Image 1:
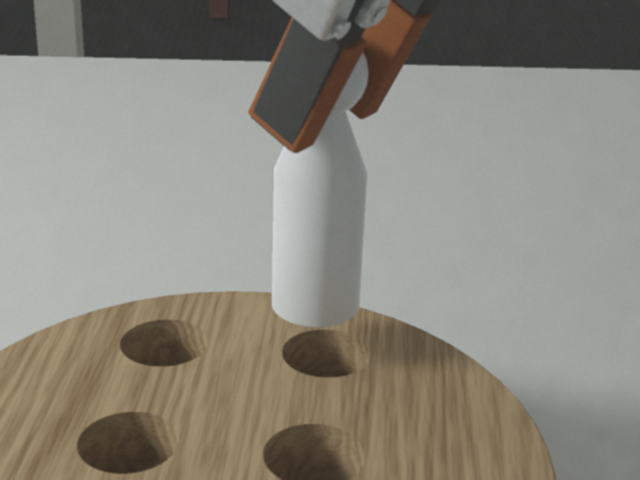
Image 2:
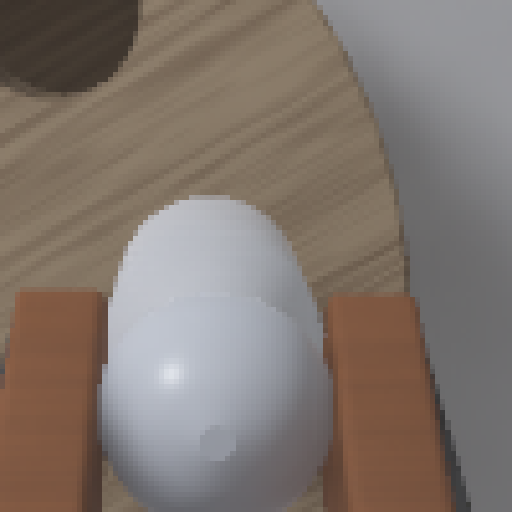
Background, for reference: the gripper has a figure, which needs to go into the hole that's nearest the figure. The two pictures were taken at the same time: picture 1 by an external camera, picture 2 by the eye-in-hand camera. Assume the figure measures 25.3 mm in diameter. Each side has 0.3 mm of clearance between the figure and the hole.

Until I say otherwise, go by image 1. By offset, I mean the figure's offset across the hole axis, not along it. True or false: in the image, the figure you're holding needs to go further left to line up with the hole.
False
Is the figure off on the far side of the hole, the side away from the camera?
Yes
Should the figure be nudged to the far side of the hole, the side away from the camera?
No
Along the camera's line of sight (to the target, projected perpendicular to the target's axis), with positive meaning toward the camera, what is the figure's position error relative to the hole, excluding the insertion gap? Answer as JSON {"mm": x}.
{"mm": -1.4}
